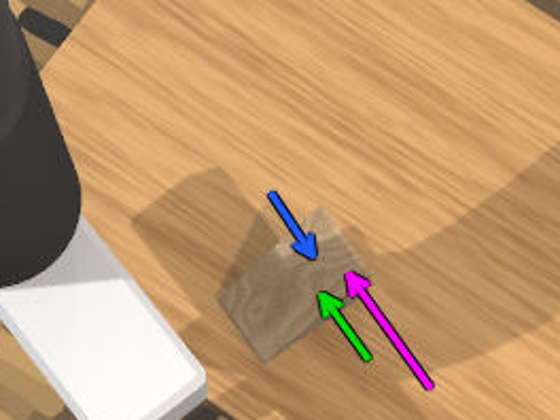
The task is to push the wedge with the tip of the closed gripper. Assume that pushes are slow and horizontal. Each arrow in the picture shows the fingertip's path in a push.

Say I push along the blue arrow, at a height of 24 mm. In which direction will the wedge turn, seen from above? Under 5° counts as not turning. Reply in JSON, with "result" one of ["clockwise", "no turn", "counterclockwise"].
{"result": "clockwise"}

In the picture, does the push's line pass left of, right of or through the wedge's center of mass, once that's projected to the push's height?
Right of it

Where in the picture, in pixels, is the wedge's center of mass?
(305, 281)

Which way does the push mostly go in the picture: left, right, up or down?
down
